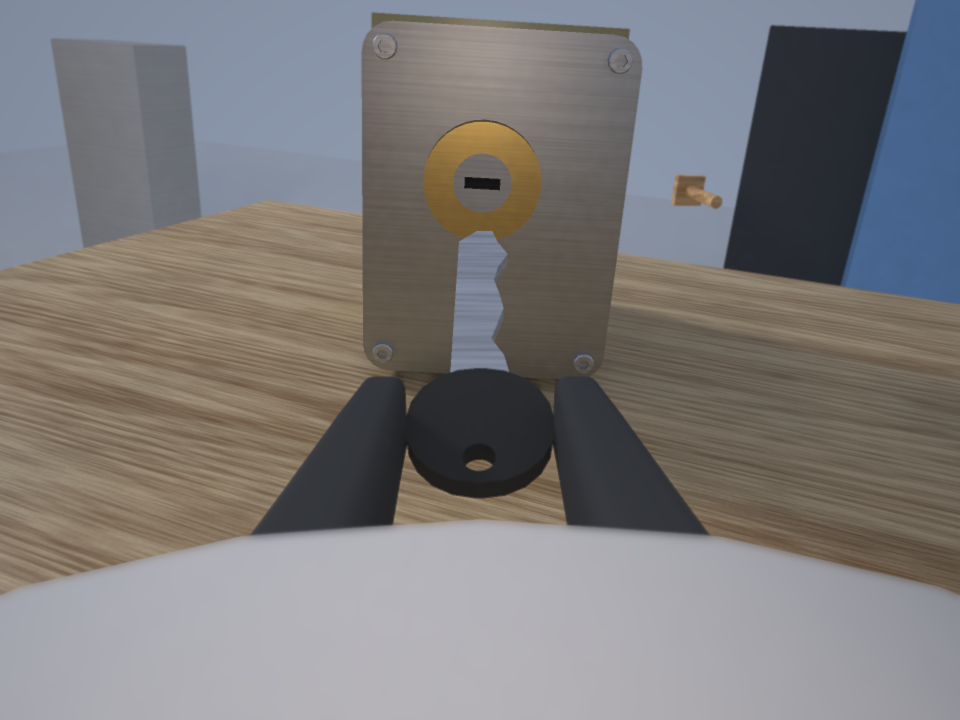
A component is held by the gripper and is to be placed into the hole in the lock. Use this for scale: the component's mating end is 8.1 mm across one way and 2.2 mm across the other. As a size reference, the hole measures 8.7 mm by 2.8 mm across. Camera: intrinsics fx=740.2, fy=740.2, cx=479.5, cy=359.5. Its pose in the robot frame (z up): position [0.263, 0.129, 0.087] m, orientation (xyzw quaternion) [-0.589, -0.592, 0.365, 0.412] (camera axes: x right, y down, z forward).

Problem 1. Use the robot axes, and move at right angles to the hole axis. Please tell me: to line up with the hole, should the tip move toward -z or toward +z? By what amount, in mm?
-z, 2.3 mm
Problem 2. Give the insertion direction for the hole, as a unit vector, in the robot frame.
[-1.00, 0.03, 0.00]
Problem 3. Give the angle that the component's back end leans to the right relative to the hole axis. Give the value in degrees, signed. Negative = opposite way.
-1
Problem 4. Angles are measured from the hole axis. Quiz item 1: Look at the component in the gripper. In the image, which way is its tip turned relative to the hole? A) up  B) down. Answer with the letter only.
A
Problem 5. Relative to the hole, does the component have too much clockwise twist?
No.
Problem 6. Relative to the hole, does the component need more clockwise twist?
Yes.
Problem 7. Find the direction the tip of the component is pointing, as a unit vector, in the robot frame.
[-0.93, 0.03, 0.37]
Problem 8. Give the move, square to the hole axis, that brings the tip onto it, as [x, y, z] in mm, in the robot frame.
[0.0, -0.1, -2.3]
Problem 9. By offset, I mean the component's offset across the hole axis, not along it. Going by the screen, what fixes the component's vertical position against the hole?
Bring it lower
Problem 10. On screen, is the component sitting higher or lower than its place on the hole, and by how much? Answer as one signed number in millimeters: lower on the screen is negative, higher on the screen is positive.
+2.3 mm
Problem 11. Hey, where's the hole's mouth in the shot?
(482, 183)
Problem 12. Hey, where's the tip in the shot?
(484, 236)
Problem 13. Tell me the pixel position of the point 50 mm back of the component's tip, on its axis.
(478, 489)
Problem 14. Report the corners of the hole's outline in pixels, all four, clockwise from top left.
(464, 176), (500, 178), (499, 190), (464, 188)
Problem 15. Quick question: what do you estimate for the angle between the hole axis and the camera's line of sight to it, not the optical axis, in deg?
10°
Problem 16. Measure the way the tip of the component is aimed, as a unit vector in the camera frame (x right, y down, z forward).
[0.02, -0.71, 0.71]
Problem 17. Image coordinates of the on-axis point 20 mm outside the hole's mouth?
(482, 199)
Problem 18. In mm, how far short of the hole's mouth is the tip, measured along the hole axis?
Hard to tell when looking along the axis: about 53 to 72 mm. A look from the side would settle it.
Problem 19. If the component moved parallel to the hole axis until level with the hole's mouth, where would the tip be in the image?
(483, 173)
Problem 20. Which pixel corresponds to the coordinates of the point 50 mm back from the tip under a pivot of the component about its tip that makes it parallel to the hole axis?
(487, 355)
